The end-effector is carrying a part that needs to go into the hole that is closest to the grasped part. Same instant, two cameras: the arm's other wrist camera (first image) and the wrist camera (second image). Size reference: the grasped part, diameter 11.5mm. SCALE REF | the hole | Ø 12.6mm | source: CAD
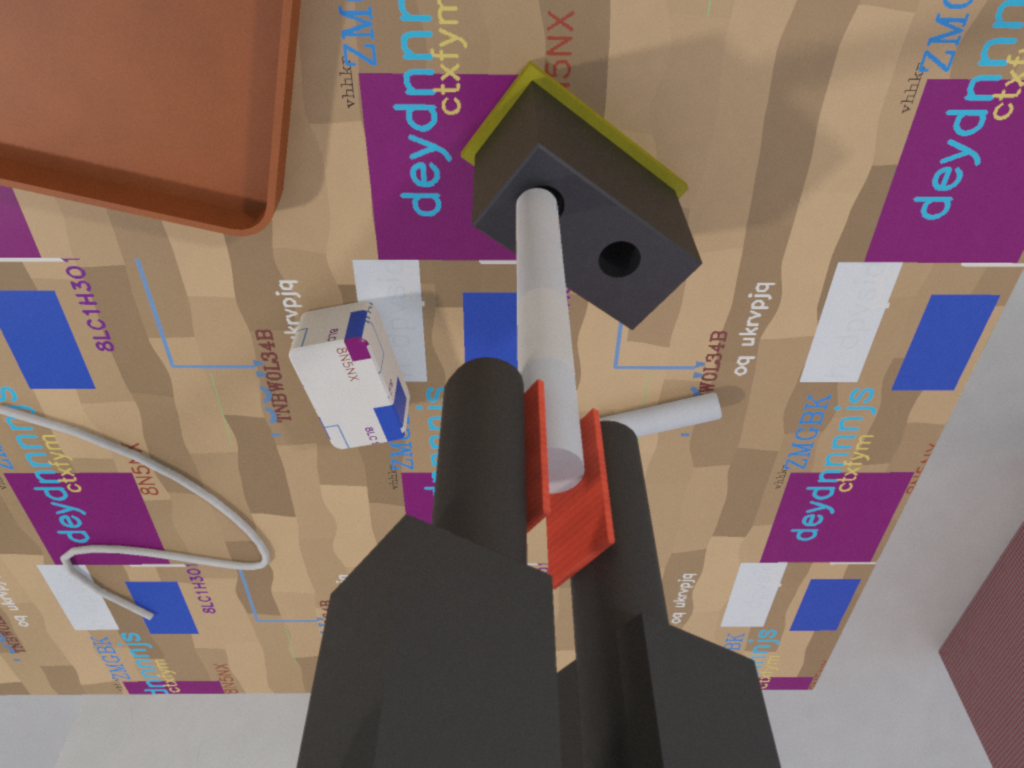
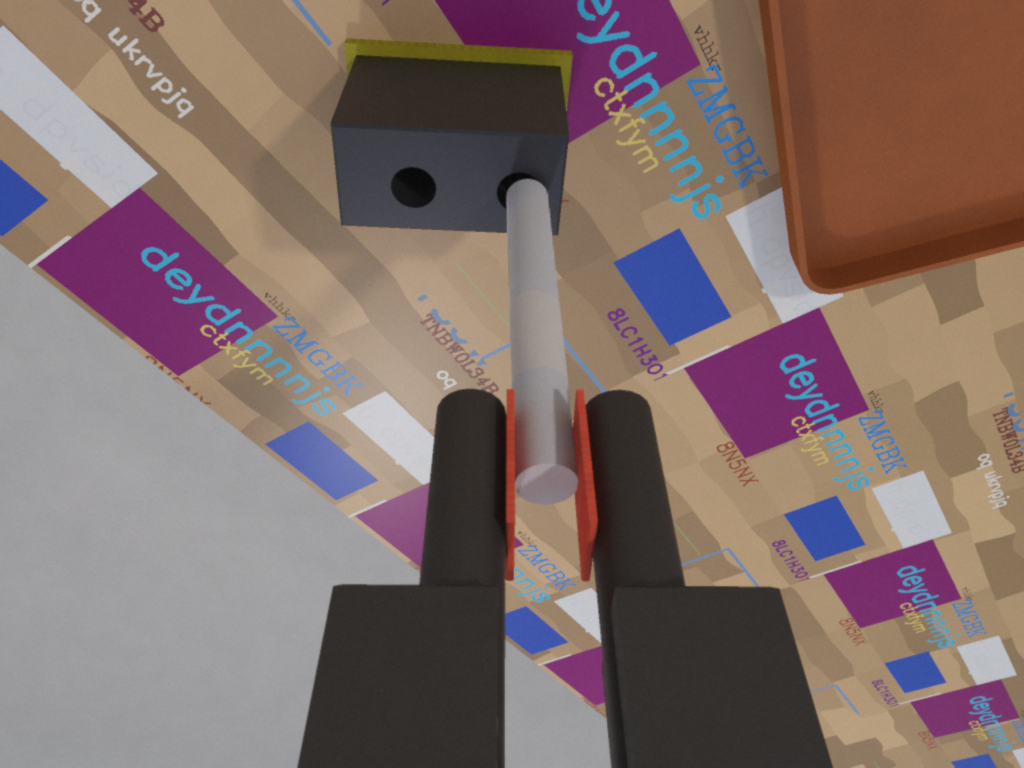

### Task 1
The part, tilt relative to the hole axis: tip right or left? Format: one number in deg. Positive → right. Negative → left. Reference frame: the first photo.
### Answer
1
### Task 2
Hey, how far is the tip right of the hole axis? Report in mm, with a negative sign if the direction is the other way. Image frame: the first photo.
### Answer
-1.7
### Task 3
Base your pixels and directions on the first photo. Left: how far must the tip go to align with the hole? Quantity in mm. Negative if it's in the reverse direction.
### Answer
-1.7
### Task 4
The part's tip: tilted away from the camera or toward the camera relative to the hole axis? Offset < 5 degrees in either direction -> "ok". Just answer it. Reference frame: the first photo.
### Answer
ok
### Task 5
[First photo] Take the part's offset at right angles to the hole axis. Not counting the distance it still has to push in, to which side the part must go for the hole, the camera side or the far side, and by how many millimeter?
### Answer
To the far side, 1.3 mm.
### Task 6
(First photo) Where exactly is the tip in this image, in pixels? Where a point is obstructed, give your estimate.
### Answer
x=536, y=205
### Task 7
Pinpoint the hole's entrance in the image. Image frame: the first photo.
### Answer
x=542, y=205
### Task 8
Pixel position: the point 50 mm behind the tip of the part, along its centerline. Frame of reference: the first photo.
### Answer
x=542, y=305
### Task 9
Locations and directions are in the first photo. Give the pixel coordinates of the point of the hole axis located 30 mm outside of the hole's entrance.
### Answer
x=547, y=261
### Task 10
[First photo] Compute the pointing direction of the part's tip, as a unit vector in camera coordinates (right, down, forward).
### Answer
[0.00, -0.63, 0.77]
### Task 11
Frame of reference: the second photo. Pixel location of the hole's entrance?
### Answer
x=519, y=192
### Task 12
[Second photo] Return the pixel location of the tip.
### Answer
x=526, y=196
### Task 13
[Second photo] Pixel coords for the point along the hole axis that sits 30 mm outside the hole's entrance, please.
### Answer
x=520, y=252
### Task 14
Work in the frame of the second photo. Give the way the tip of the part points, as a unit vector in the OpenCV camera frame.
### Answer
[-0.02, -0.68, 0.73]
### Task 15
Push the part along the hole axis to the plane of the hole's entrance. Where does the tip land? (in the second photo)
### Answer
x=526, y=192
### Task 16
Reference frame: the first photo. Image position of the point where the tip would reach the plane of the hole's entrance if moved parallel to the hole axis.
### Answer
x=536, y=202
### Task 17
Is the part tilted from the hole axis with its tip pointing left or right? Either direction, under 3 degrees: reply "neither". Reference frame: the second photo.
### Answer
neither
